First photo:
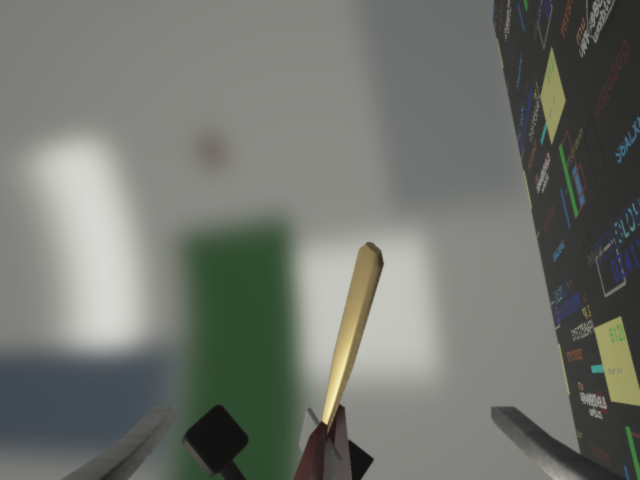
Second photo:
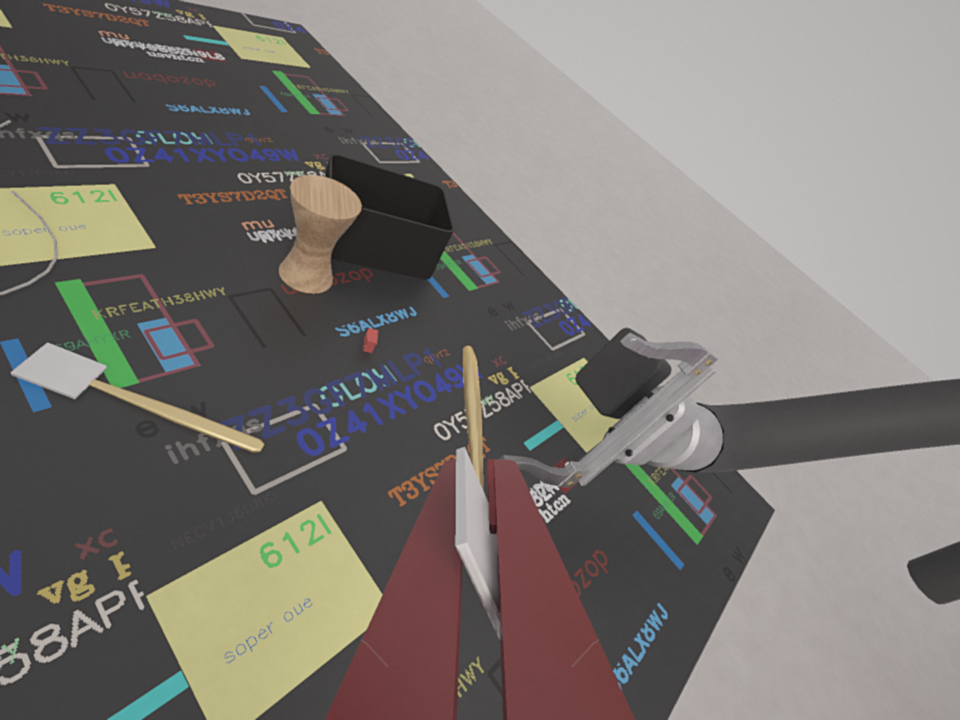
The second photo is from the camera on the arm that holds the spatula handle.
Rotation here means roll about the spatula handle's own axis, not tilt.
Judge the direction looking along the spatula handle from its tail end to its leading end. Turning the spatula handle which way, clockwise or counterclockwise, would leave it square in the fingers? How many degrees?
Clockwise, 20°
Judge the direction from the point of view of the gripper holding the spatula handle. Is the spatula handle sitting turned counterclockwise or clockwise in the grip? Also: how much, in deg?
Counterclockwise, 20°
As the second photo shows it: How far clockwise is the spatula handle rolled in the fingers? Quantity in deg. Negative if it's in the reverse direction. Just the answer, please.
-20
